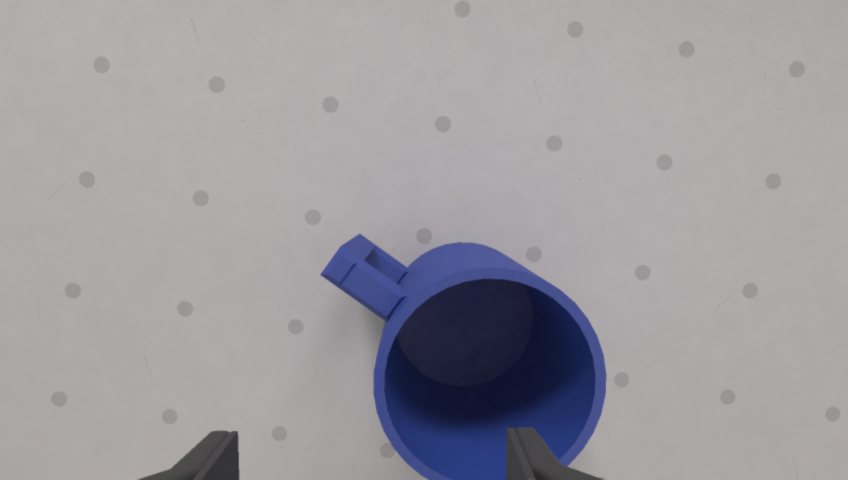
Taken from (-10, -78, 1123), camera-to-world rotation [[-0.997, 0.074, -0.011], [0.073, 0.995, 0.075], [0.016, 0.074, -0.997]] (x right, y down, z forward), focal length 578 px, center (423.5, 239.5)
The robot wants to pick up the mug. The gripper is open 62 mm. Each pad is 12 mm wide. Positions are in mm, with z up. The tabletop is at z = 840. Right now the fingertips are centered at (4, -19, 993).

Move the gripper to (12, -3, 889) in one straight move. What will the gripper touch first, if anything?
The mug

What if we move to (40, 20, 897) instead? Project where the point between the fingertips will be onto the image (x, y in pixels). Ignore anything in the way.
(308, 448)

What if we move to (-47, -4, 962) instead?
(563, 442)

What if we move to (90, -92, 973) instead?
(19, 170)

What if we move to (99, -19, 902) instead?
(145, 370)

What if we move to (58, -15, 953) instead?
(205, 421)

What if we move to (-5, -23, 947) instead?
(413, 372)
